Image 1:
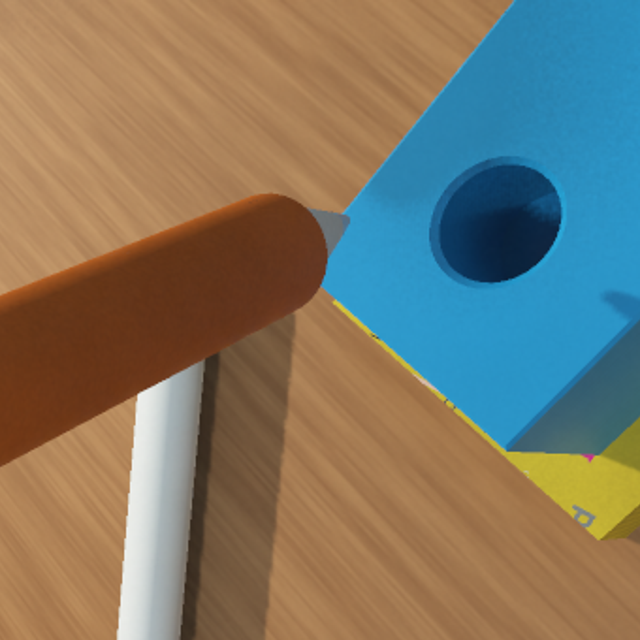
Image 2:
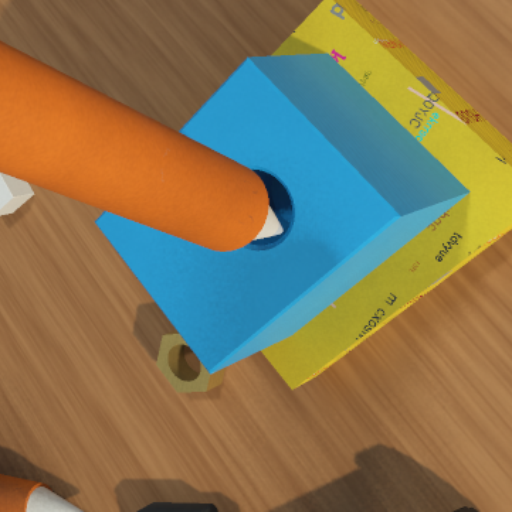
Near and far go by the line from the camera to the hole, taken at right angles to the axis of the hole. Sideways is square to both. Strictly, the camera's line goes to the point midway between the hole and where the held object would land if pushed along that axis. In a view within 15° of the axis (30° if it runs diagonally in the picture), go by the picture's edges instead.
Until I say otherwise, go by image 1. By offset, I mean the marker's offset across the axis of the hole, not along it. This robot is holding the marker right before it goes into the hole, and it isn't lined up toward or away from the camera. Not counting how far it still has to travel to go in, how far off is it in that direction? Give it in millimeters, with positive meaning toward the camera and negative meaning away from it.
-14.9 mm
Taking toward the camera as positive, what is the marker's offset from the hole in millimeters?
-14.9 mm
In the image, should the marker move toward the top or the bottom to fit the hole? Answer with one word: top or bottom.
top
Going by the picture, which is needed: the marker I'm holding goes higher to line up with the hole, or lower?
higher
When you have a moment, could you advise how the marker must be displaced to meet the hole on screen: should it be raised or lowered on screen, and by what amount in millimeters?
Raised, 6.7 mm
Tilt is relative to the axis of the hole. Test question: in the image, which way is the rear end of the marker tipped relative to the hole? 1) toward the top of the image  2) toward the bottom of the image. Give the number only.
2
